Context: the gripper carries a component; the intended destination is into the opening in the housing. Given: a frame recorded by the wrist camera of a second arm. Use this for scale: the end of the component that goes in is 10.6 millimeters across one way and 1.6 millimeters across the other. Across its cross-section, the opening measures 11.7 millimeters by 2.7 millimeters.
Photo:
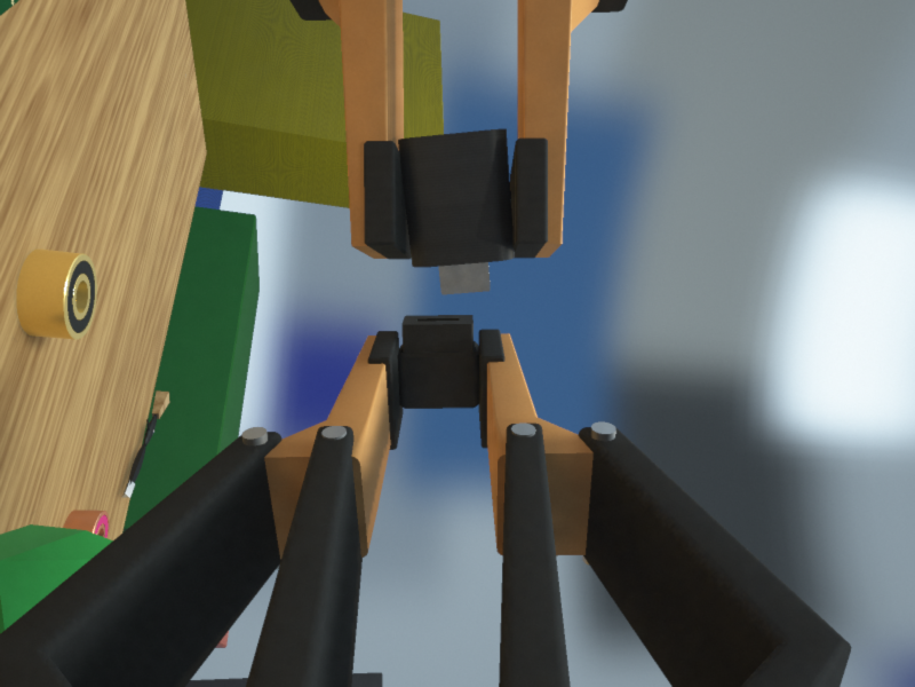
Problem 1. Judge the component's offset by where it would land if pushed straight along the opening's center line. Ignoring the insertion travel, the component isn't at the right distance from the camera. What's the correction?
Move it farther from the camera.
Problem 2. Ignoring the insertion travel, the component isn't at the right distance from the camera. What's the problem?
It's too close to the camera.
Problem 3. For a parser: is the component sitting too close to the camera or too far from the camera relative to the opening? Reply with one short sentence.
It is too close to the camera.
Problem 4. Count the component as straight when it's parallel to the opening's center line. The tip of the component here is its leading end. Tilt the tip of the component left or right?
Left
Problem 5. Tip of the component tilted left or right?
Right
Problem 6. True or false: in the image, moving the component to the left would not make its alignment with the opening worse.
True
